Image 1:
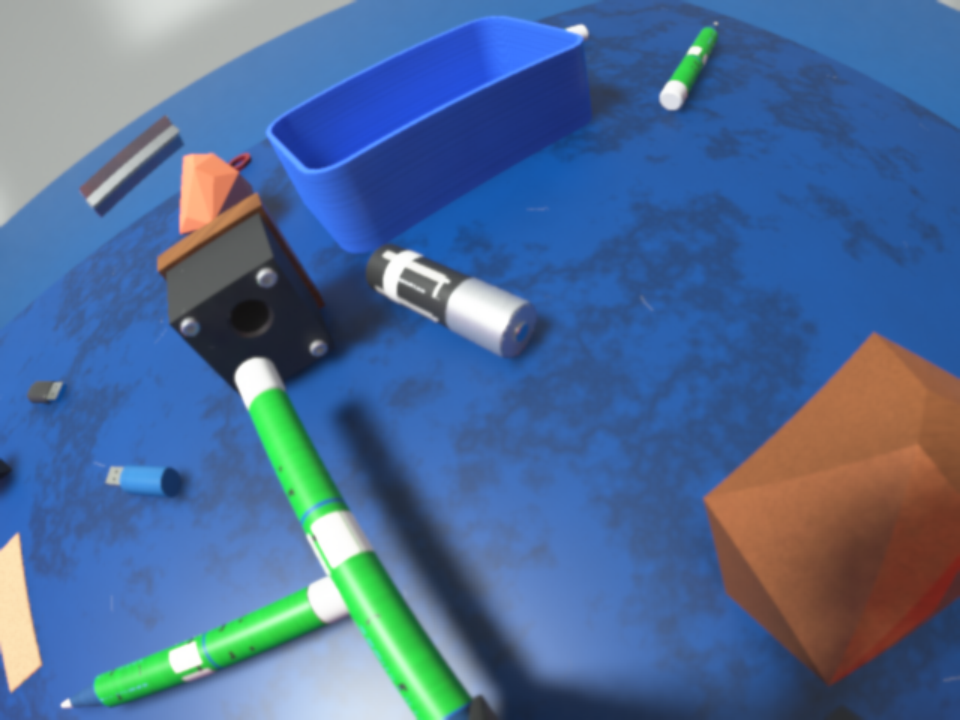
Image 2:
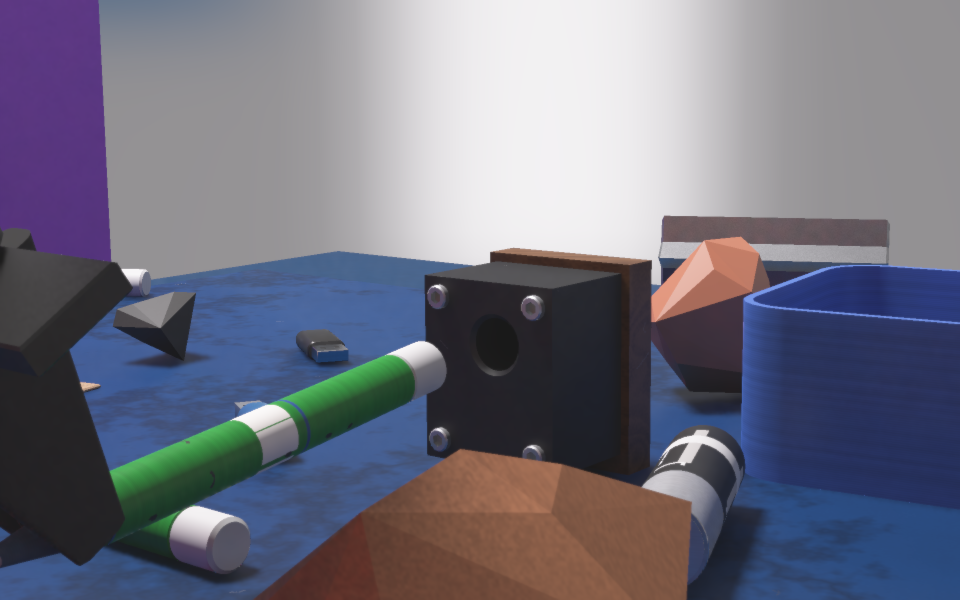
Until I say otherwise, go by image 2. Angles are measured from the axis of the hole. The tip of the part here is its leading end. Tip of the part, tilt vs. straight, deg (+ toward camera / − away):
-3.7°
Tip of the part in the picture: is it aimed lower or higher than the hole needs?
higher
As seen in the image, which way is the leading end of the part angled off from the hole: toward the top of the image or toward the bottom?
top
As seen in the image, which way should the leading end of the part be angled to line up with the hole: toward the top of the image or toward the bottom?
bottom
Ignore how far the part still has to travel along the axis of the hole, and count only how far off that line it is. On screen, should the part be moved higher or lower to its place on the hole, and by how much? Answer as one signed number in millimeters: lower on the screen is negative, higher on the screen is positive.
+1 mm
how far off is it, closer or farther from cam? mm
farther, 5 mm
